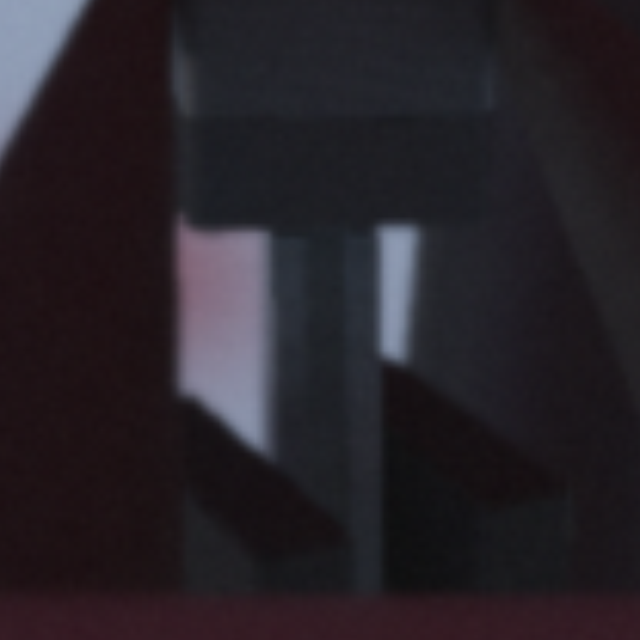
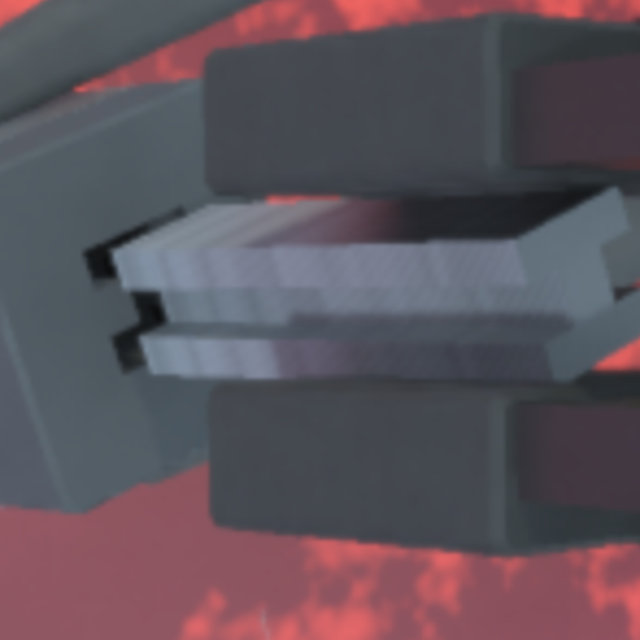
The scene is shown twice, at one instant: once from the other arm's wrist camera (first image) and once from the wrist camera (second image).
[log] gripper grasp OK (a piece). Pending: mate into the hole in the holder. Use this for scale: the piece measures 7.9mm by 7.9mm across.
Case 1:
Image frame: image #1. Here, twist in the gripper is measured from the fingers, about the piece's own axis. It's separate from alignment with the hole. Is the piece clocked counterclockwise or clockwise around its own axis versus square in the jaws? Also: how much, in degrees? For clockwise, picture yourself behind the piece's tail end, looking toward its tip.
Counterclockwise, 21°
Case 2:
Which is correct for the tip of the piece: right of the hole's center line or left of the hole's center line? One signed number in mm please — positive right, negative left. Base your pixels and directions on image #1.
0.0
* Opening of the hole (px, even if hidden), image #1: (319, 181)
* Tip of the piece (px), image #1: (319, 218)
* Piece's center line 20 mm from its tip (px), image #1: (319, 475)
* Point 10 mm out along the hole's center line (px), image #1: (319, 310)
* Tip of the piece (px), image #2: (181, 289)
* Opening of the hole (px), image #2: (153, 289)
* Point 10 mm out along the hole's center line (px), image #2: (254, 288)
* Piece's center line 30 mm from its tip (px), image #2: (528, 286)
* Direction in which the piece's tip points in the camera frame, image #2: [-0.67, 0.00, 0.74]
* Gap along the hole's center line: 2.8 mm
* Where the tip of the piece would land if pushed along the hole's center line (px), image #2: (153, 289)
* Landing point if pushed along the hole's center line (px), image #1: (319, 181)
